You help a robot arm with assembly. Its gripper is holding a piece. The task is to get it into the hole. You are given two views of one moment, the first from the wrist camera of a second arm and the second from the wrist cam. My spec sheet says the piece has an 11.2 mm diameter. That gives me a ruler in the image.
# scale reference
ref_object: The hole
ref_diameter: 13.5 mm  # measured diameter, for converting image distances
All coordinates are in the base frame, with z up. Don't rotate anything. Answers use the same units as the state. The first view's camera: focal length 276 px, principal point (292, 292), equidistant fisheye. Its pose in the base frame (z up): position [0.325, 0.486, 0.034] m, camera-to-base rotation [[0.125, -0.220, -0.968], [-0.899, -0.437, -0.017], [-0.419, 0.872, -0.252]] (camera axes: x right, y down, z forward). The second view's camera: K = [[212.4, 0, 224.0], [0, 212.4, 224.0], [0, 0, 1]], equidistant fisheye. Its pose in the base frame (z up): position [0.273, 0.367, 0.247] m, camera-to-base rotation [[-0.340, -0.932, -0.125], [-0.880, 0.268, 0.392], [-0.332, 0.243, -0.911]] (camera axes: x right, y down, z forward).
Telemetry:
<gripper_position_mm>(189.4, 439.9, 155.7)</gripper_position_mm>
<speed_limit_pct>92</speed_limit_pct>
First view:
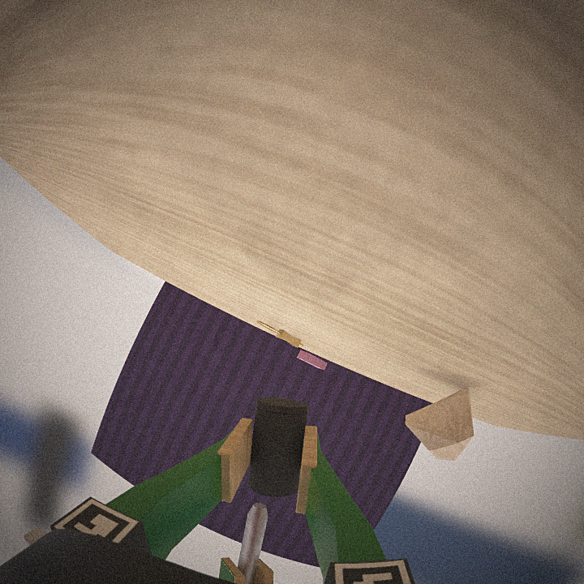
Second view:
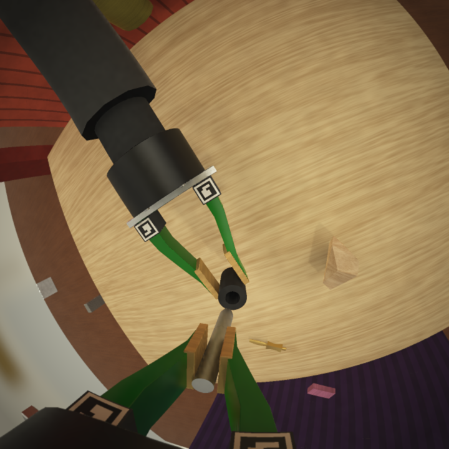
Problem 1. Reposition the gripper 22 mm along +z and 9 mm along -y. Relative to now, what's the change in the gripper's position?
(0.0, -9.0, 22.0)
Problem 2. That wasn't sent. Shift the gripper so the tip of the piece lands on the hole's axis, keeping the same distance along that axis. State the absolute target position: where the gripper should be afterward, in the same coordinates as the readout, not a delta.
(192.6, 434.7, 154.0)
